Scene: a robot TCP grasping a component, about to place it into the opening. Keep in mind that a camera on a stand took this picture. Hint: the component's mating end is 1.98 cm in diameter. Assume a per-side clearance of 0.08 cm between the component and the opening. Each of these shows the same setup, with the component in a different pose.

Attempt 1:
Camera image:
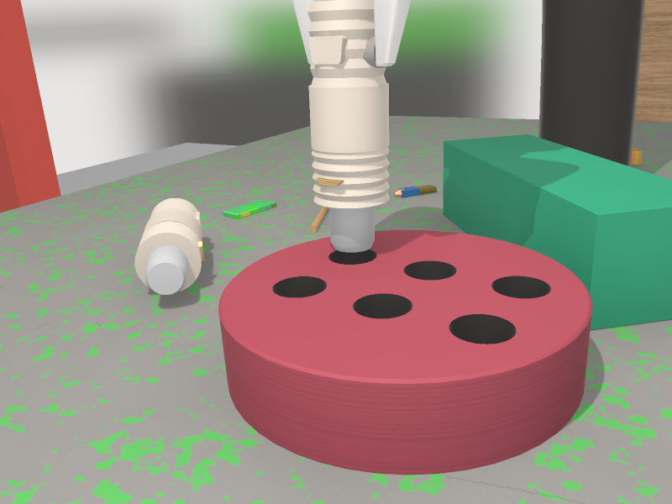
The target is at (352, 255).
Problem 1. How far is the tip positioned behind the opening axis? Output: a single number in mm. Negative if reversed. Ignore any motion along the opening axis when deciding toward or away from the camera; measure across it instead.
7.2

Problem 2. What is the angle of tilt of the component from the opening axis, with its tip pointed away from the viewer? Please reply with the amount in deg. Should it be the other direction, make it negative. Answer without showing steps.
-1

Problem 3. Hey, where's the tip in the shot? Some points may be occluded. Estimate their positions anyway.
(352, 246)

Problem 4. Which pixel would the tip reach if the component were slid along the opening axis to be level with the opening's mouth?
(352, 250)

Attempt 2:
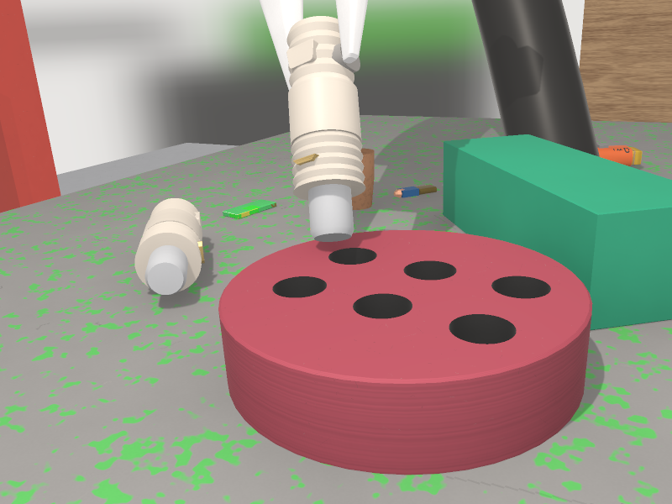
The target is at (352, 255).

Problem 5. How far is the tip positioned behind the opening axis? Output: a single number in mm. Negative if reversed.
9.6

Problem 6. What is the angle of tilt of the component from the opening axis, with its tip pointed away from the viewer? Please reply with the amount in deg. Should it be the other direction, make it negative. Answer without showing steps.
-31

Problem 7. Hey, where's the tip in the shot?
(332, 237)

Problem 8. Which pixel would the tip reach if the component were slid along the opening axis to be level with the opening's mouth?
(333, 249)

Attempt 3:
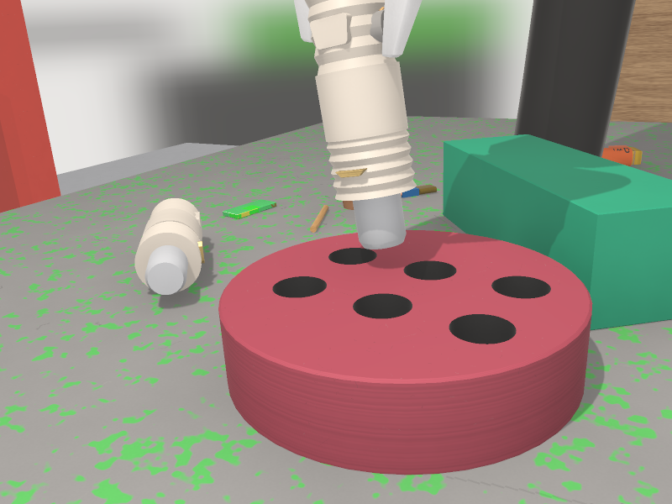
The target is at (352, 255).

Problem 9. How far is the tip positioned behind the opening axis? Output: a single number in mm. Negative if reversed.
-12.1

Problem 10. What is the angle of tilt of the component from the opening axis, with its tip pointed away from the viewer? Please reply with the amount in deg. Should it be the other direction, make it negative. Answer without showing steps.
-6

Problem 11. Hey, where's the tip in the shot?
(383, 243)

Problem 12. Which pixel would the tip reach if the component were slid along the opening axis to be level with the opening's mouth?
(384, 264)

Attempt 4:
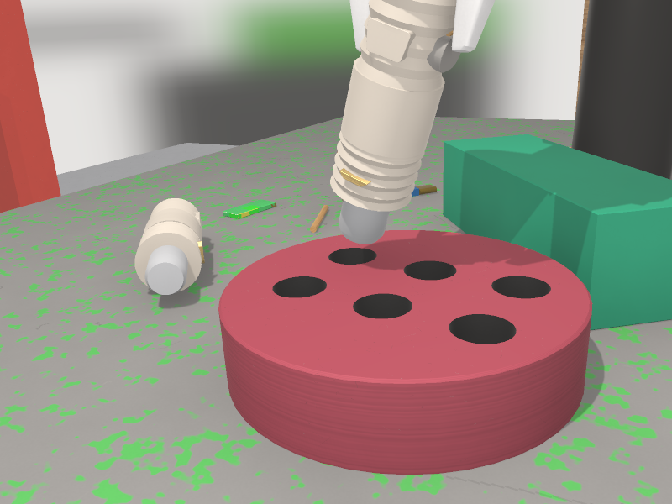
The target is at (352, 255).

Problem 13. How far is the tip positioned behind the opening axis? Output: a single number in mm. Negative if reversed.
-6.2

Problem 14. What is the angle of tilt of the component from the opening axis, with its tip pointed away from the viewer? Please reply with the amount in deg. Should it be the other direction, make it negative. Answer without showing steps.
17

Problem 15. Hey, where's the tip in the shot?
(360, 232)

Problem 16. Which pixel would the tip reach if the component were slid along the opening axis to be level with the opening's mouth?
(361, 260)

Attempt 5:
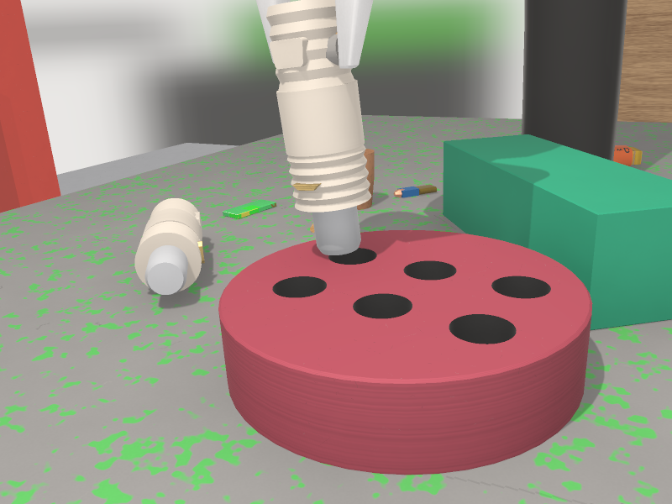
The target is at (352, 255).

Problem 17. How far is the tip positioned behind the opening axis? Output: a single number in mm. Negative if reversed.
2.3

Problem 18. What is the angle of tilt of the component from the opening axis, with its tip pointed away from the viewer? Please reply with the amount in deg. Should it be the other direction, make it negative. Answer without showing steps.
0

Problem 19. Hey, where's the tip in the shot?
(339, 248)

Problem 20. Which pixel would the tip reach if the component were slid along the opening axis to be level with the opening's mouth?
(340, 254)

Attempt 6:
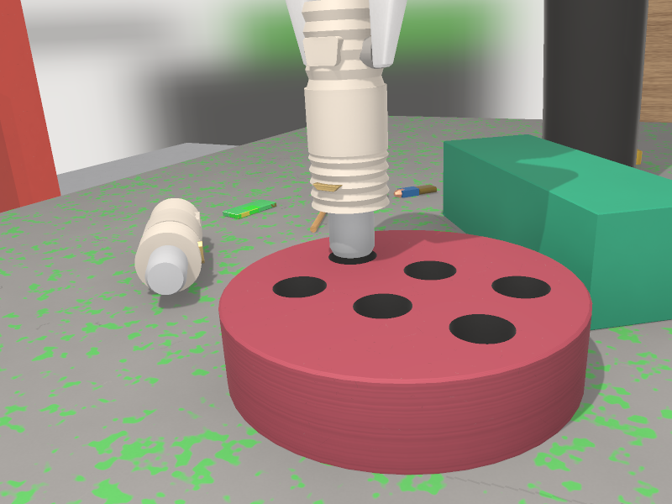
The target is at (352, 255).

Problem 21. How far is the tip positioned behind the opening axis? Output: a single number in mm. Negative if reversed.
0.0

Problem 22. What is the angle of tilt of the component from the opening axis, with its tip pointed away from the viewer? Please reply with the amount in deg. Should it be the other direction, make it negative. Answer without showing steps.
0

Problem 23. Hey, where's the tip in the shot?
(352, 251)

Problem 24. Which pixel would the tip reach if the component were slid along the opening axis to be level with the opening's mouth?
(352, 255)

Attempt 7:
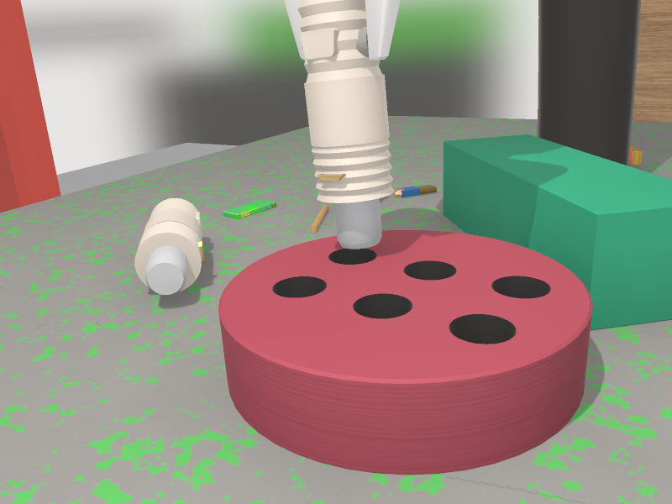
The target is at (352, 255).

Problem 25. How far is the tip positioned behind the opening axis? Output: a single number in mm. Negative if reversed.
2.7

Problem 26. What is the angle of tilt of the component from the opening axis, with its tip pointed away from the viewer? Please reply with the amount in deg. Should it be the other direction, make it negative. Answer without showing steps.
-4

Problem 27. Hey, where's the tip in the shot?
(360, 243)

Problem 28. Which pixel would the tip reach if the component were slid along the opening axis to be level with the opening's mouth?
(360, 253)

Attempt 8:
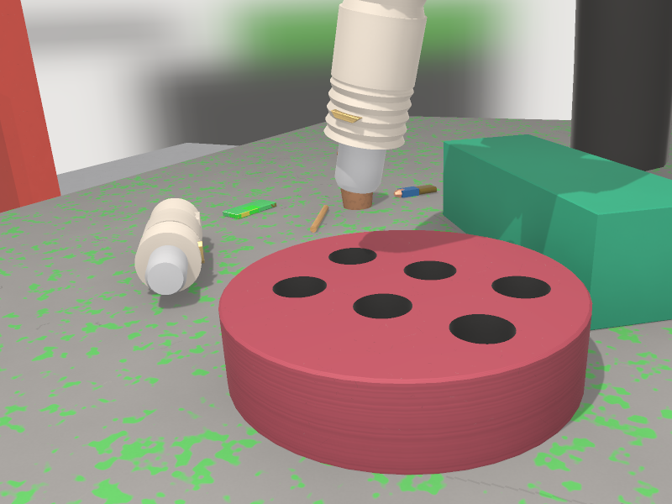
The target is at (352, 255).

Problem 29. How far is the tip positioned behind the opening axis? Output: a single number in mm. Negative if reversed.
2.3

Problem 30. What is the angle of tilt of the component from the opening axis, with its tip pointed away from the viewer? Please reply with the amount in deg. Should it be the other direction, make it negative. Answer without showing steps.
8

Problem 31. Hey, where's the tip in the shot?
(356, 185)

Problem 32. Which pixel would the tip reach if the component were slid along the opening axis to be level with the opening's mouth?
(359, 253)
